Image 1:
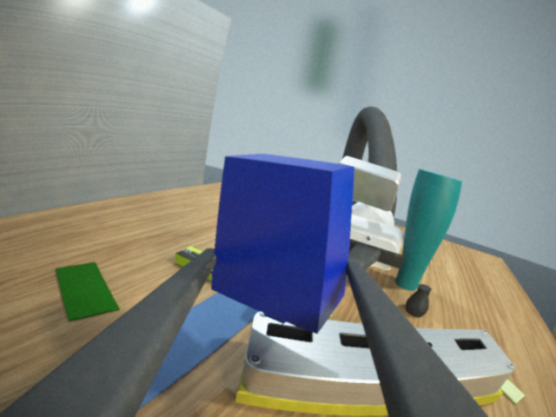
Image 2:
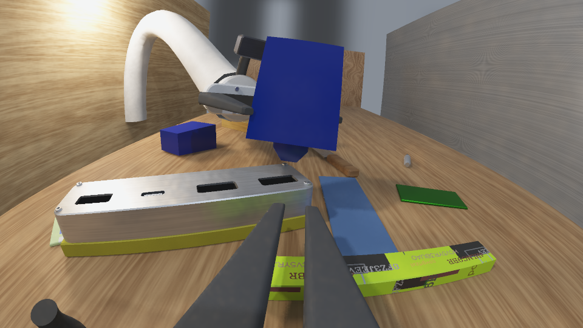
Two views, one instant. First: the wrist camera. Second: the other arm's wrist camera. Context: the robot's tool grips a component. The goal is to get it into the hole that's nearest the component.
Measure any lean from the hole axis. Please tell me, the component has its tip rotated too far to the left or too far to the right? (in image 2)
Too far to the left.

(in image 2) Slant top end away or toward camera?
toward

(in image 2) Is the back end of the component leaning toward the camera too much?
No

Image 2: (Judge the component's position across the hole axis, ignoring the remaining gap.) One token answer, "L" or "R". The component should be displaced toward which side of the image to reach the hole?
L

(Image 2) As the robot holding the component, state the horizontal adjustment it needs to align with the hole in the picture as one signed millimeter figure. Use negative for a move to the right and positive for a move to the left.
+7.0 mm

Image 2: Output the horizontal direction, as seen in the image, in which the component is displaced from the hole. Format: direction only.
right

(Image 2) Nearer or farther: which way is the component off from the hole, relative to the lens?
Farther

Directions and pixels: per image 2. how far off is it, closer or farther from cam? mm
farther, 7.8 mm
